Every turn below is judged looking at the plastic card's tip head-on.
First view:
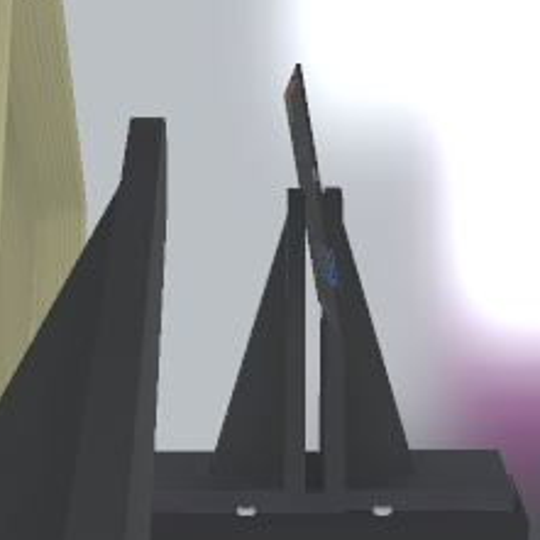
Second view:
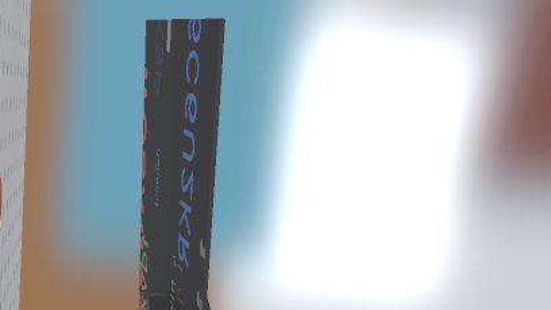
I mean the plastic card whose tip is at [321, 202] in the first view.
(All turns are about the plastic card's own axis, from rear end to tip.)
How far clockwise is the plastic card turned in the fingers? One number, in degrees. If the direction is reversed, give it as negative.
-8.9
